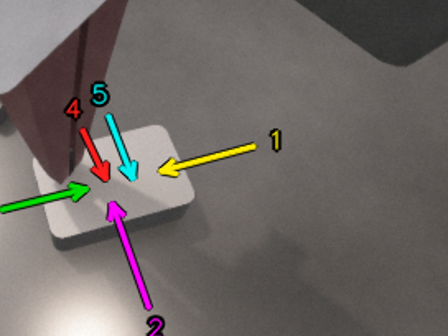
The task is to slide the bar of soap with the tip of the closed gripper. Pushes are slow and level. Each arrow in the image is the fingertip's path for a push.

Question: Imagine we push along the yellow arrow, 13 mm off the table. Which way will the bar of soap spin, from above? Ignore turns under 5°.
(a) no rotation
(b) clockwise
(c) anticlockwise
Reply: a
